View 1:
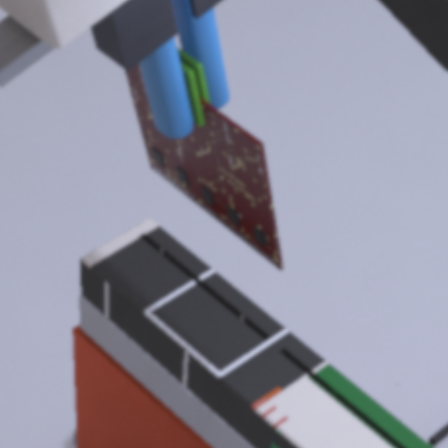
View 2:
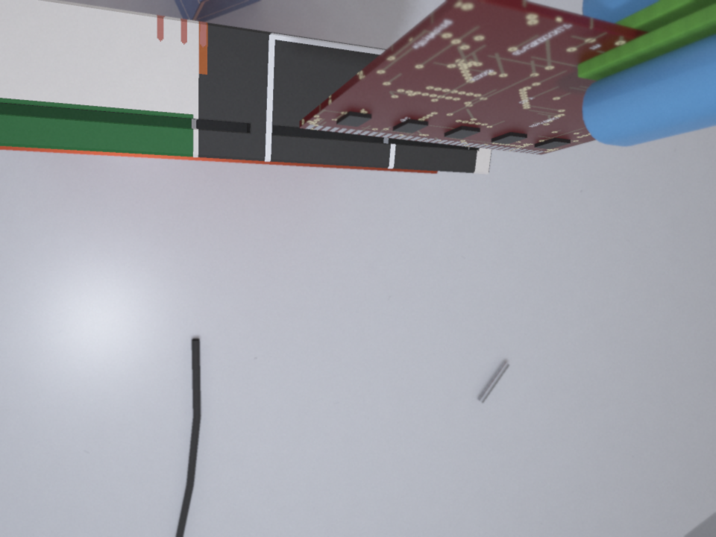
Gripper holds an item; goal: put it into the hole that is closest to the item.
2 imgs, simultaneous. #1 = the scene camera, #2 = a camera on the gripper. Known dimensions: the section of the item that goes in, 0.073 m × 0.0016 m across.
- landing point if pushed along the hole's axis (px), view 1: (209, 290)

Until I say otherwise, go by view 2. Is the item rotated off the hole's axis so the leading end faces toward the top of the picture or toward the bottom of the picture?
down

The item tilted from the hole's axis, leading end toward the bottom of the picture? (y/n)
yes

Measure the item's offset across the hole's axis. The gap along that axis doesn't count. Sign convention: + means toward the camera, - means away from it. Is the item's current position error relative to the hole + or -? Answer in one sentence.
The error is +.
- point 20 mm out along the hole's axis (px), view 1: (206, 248)
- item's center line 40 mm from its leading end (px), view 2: (542, 94)
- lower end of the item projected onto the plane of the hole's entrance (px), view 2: (374, 137)

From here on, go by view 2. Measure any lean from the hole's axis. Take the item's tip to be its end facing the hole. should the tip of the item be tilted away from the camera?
yes
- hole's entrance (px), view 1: (203, 285)
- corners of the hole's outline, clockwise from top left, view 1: (140, 236), (145, 233), (270, 336), (265, 340)
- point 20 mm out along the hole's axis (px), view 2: (411, 139)

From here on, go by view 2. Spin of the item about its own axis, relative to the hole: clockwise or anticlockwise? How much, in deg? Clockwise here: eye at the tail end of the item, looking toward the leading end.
clockwise, 1°

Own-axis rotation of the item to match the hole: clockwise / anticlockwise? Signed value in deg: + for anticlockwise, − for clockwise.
1
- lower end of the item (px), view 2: (432, 139)
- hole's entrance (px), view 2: (384, 138)
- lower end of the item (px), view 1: (215, 217)
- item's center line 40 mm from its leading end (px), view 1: (198, 143)
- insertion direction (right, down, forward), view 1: [-0.01, 0.63, 0.78]
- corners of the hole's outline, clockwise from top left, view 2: (274, 125), (478, 142), (477, 150), (274, 134)

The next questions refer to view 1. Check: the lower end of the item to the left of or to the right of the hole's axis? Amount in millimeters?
right, 2 mm

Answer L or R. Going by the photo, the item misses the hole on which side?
R
